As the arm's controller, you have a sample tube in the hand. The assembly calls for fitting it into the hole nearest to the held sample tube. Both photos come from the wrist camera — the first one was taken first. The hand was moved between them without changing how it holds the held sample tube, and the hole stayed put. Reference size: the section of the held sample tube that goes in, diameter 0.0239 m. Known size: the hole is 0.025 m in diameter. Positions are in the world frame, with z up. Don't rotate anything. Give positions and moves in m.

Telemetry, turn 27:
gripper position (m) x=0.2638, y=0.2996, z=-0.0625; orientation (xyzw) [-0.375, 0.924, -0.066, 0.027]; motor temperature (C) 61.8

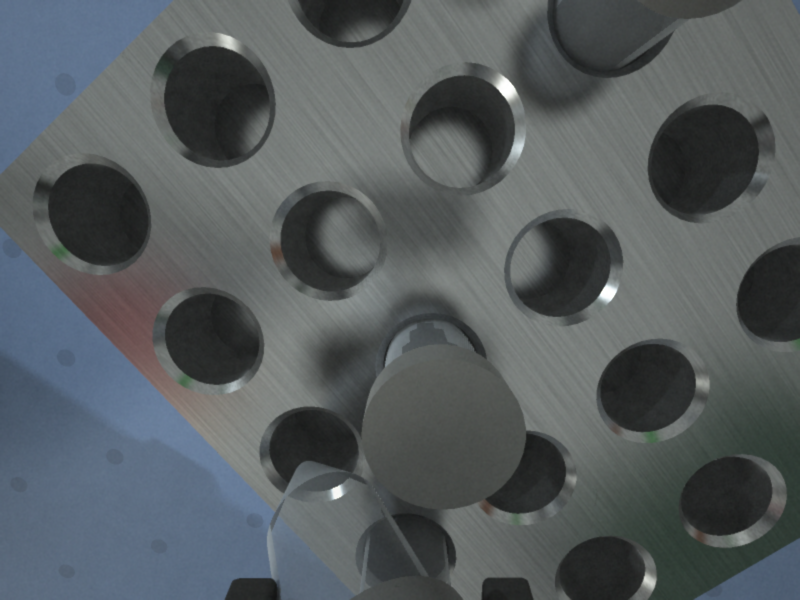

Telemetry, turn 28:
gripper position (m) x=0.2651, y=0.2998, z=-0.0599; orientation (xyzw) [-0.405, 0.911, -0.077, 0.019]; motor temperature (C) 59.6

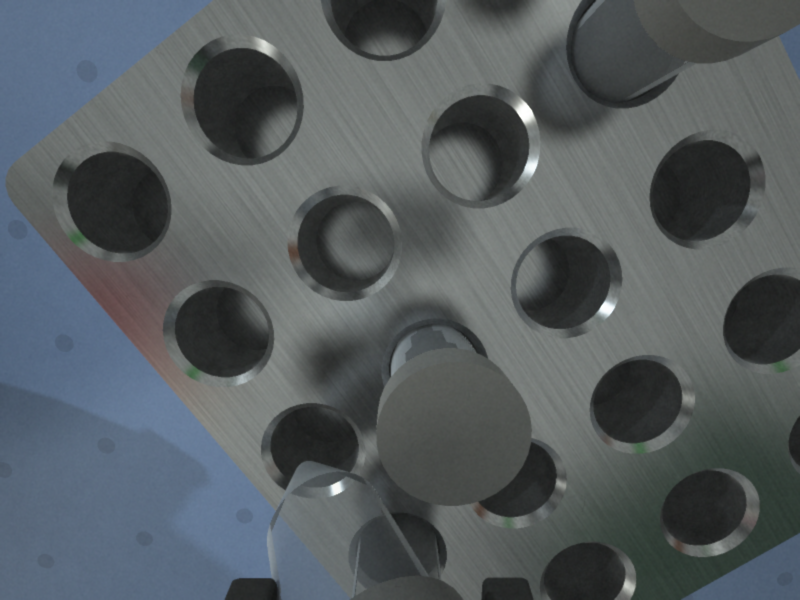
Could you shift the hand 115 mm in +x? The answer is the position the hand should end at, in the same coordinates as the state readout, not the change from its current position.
x=0.3801, y=0.2998, z=-0.0599
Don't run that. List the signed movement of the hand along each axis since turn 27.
x=0.0013, y=0.0002, z=0.0026
